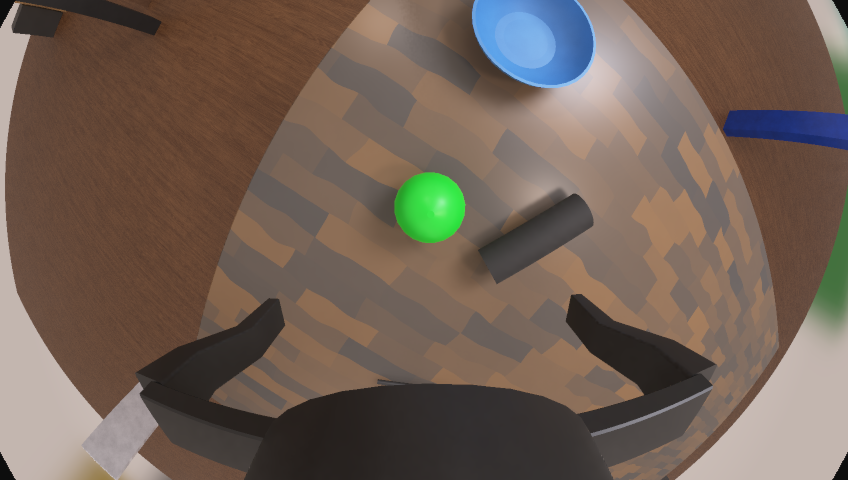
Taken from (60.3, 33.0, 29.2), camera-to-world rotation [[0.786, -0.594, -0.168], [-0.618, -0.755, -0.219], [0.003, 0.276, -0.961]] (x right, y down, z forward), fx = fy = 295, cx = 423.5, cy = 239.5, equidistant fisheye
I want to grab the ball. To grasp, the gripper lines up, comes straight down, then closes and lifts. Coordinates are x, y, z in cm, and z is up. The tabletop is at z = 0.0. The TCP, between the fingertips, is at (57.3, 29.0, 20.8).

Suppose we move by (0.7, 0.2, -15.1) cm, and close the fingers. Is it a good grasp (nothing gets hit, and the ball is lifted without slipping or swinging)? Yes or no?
No
